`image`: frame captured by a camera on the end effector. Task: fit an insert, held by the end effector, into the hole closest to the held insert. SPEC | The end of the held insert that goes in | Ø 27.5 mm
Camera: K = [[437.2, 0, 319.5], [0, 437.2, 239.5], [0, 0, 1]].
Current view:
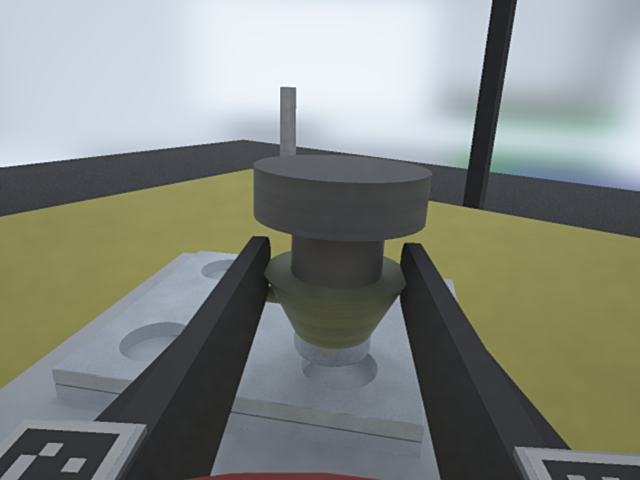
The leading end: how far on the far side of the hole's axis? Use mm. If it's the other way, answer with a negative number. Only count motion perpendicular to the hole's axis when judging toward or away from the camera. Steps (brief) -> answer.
Leading end at (331, 345), hole at (339, 365)
Gap along the axis ≈ 10.0 mm
Pushed straight in, it lands at (330, 368)
Its miss has a component of 4.3 px towards the camera
Scale that way ≈ 1.63 px/mm
Offset = 4.3 / 1.63 = 2.6 mm
Answer: -2.6
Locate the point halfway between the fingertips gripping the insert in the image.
(335, 260)
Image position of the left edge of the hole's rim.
(301, 362)
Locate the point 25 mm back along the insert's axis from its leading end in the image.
(335, 282)
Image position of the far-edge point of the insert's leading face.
(332, 328)
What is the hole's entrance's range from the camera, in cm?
17.2 cm
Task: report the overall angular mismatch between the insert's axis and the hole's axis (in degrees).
2
